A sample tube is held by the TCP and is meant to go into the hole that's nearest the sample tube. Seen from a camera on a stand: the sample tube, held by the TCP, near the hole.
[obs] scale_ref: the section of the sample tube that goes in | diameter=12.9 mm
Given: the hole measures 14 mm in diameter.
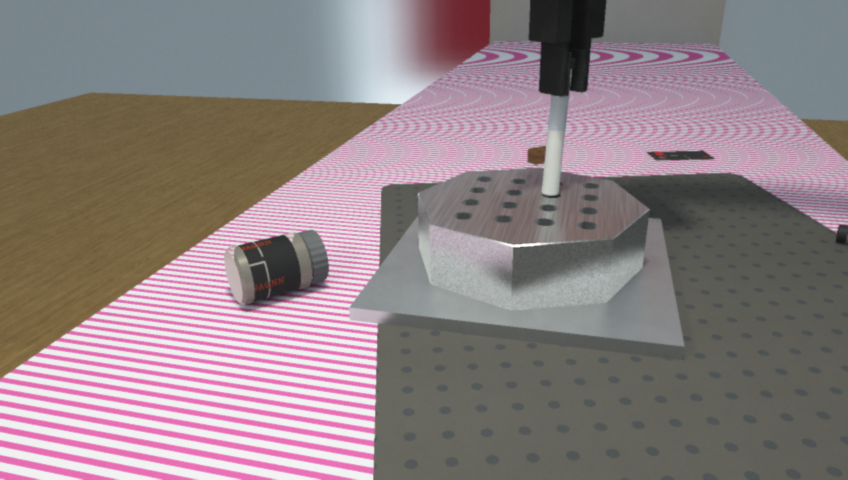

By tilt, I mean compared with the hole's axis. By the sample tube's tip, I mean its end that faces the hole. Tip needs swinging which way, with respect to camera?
Away from the camera.
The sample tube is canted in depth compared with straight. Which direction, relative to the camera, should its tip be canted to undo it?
Away from the camera
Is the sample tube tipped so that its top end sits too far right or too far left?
right
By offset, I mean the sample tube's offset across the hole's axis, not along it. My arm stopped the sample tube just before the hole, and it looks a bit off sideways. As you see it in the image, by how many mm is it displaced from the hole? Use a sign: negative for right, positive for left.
+1 mm
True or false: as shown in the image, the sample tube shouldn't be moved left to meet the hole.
True
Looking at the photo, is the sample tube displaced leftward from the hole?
Yes
